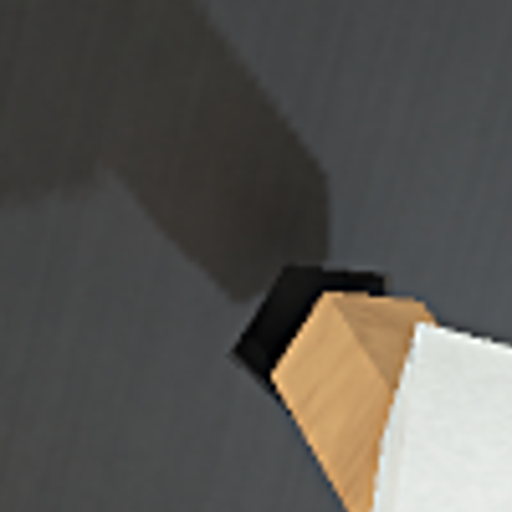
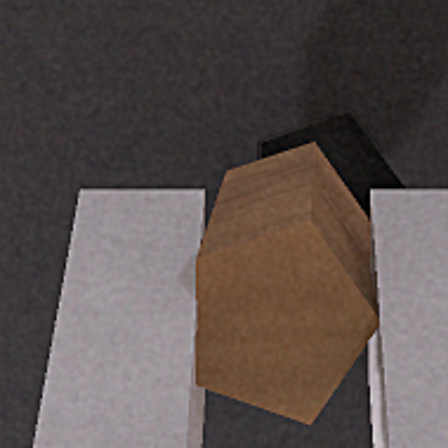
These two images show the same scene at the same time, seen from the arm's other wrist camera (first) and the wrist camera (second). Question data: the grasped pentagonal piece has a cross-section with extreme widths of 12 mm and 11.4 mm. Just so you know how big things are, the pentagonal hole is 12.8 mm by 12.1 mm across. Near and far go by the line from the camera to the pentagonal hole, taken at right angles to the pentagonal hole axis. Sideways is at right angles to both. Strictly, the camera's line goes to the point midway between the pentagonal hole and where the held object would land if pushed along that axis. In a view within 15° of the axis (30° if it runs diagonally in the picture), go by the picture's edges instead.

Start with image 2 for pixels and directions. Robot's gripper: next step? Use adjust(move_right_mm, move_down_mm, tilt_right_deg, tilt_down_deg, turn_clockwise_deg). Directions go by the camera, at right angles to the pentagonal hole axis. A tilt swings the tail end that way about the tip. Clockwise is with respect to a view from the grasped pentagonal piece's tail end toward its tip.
adjust(3.0, -0.9, 1, 0, -1)
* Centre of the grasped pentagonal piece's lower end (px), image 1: (355, 359)
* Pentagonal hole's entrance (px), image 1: (320, 337)
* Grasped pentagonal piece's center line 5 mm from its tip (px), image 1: (376, 392)
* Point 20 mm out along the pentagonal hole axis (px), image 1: (402, 474)
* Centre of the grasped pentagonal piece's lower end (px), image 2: (290, 219)
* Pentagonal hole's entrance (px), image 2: (326, 190)
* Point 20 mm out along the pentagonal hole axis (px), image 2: (330, 229)
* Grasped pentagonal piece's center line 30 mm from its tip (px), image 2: (282, 291)
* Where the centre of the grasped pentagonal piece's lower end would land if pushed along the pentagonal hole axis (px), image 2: (290, 201)
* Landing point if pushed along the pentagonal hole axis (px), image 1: (319, 301)
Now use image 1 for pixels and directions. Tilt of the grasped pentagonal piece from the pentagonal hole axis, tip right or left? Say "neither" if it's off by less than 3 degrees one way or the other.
neither
